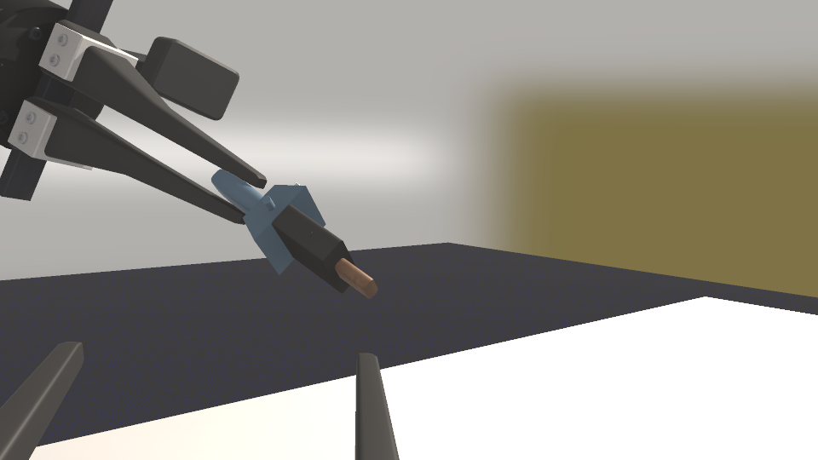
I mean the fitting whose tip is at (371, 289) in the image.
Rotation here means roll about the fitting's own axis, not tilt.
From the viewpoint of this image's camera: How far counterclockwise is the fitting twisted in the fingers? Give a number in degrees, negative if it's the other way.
-27

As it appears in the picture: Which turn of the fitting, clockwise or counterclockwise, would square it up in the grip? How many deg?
counterclockwise, 27 degrees

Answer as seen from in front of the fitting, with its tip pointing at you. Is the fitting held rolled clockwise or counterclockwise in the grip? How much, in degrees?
clockwise, 27 degrees
